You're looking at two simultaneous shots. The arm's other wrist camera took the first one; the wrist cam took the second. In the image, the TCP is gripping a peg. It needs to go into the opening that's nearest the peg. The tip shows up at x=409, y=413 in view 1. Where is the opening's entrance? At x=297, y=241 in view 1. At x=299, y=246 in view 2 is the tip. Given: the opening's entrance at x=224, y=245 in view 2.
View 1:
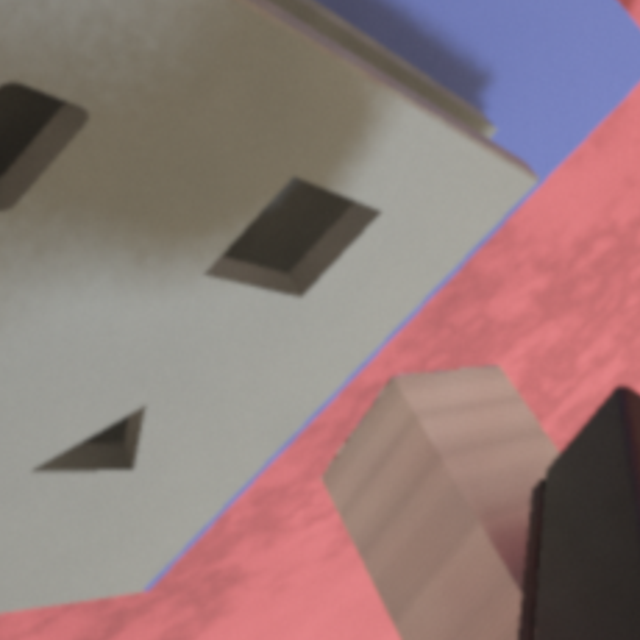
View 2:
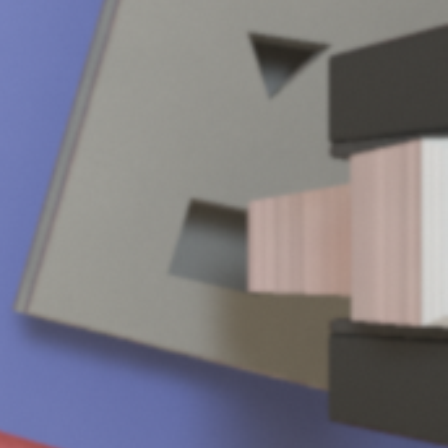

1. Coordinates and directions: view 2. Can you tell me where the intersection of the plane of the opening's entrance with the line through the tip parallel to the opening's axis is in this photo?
x=222, y=250
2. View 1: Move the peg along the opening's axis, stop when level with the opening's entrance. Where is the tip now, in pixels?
x=303, y=235
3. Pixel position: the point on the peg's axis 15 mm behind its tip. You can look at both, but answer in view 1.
x=503, y=572
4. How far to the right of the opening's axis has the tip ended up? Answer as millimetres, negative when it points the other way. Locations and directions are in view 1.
0.7
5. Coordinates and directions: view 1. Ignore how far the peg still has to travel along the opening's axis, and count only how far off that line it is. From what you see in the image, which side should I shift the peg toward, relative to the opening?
The left
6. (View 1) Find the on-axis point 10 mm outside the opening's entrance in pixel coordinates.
x=341, y=316
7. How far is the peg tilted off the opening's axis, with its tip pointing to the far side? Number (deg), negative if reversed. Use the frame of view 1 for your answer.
0
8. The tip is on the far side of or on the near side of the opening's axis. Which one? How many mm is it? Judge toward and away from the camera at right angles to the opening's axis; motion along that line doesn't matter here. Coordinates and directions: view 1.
Near side, 0.4 mm
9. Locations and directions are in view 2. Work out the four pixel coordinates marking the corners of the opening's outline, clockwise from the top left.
x=190, y=197, x=283, y=216, x=258, y=295, x=167, y=274
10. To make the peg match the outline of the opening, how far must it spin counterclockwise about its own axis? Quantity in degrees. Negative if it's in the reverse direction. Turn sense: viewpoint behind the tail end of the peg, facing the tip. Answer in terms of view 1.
-15
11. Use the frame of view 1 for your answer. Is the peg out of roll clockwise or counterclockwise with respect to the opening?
Counterclockwise
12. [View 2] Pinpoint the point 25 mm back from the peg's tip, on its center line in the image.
x=439, y=237
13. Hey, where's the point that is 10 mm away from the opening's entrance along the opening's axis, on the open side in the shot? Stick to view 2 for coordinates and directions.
x=256, y=243
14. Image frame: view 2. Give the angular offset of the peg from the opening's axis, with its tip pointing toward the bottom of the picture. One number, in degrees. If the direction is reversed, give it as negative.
0
